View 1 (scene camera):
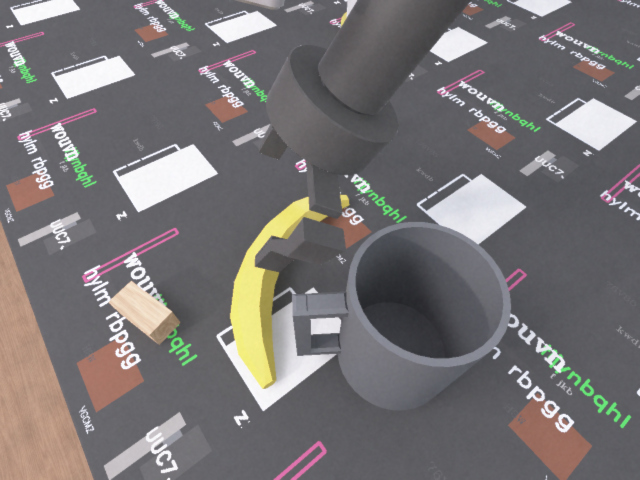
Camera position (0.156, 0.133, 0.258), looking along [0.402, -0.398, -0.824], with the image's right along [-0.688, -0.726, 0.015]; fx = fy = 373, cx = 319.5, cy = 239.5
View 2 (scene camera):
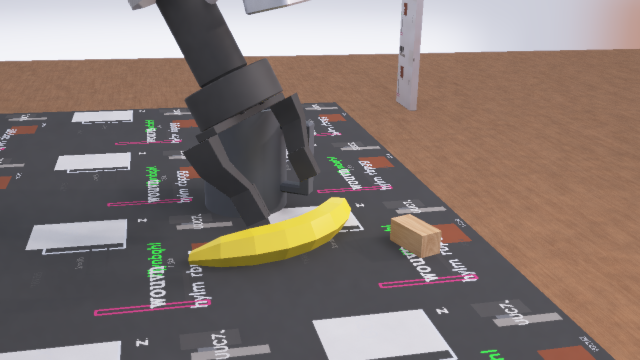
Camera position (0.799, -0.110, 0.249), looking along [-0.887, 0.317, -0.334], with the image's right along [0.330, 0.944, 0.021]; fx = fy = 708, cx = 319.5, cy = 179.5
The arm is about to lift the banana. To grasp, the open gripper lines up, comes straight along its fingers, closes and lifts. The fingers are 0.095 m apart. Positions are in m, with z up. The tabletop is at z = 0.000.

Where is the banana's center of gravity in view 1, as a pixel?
(276, 261)
